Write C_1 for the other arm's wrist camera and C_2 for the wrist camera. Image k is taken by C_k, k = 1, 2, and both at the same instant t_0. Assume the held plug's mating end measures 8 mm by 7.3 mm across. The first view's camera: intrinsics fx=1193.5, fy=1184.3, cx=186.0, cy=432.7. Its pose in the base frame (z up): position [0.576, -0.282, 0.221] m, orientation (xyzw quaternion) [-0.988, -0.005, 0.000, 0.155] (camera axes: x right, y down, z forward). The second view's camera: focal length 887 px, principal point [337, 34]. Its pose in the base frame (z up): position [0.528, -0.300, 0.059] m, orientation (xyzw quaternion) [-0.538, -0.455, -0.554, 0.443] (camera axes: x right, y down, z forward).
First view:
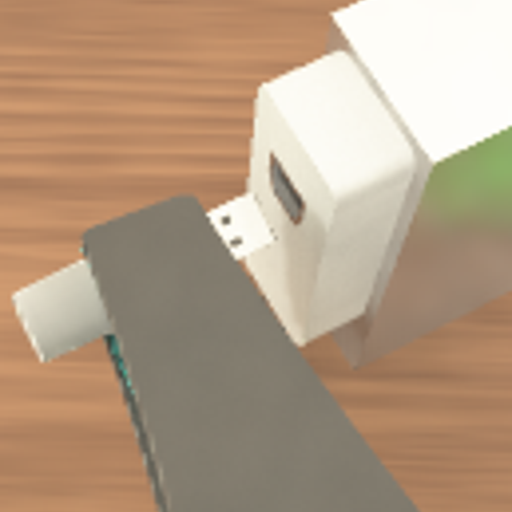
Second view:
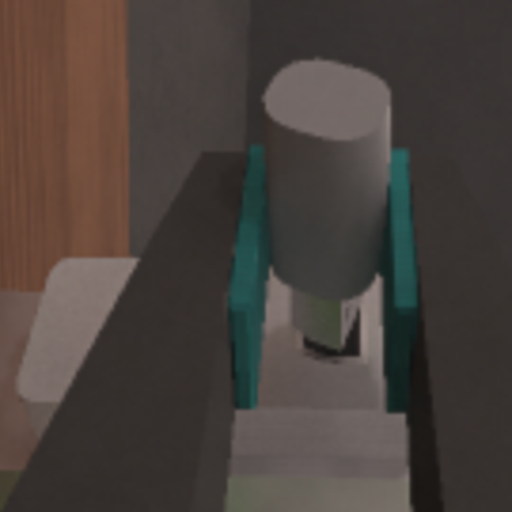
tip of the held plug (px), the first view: [259, 219]
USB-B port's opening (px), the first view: [285, 192]
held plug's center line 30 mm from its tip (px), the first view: [81, 304]
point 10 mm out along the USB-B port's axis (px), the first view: [228, 220]
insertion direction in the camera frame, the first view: [0.88, -0.45, 0.15]
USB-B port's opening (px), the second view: [331, 327]
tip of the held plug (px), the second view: [325, 316]
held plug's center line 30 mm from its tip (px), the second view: [327, 157]
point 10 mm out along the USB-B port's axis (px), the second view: [333, 284]
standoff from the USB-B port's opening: 5 mm
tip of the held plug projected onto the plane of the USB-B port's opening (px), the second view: [324, 339]
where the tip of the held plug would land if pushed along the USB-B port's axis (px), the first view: [291, 204]
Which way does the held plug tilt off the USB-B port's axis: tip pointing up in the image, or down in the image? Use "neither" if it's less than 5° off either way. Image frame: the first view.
neither
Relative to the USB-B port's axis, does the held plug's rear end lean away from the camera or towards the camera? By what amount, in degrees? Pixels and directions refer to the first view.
away, 0.9°
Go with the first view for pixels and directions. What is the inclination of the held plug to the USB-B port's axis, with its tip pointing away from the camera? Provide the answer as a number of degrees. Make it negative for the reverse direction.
-0.9
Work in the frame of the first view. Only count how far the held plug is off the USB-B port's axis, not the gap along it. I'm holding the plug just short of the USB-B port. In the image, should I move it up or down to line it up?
up
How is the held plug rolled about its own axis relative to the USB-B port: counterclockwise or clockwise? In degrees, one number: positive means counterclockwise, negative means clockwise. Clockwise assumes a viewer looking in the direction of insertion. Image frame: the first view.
-20.5
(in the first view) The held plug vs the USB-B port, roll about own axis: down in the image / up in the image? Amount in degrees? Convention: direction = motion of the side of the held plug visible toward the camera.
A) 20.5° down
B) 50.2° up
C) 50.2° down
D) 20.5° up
A
